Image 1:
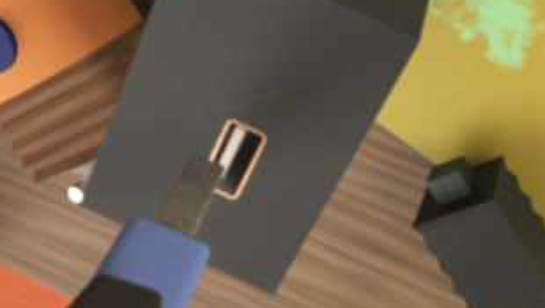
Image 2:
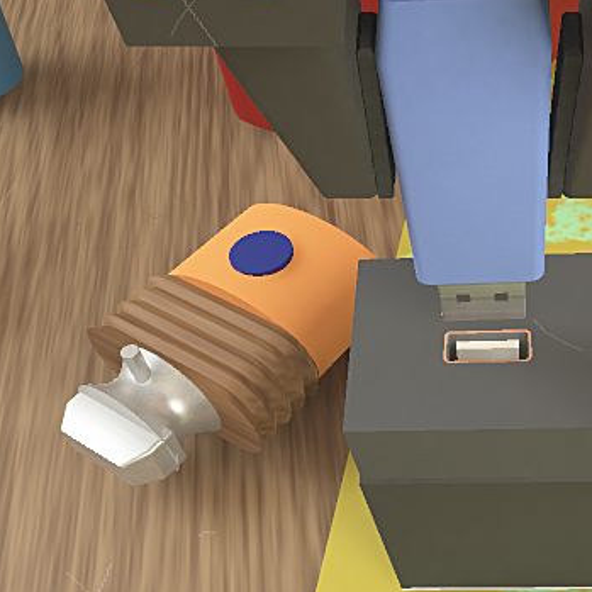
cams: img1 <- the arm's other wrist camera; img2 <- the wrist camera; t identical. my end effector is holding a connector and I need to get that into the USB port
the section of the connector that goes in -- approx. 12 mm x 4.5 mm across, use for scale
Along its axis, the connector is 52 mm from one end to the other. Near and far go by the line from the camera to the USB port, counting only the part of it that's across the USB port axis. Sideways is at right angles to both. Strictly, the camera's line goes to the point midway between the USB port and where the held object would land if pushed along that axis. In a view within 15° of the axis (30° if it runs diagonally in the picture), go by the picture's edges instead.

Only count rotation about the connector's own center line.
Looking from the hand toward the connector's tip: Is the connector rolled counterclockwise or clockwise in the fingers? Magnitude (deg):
0°
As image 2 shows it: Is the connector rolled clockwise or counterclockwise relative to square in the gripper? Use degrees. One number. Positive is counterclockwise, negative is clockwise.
0
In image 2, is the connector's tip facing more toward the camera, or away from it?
away
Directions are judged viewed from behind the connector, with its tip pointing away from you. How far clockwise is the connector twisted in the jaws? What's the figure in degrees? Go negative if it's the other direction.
0
